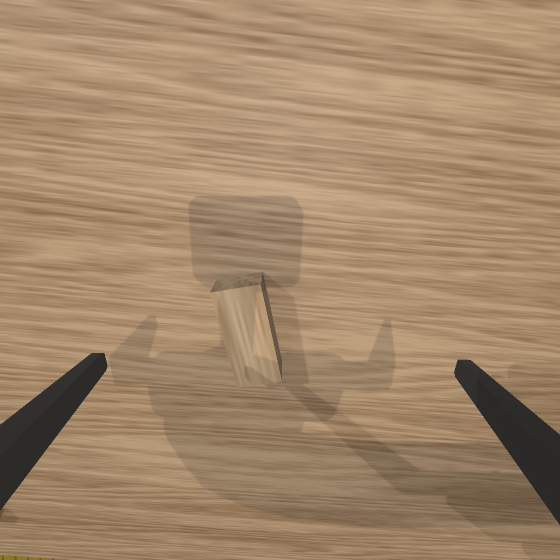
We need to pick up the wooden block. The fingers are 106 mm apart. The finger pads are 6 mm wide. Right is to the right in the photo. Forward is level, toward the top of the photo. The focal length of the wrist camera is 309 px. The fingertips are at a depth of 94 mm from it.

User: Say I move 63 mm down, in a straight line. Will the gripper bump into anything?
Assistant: Yes
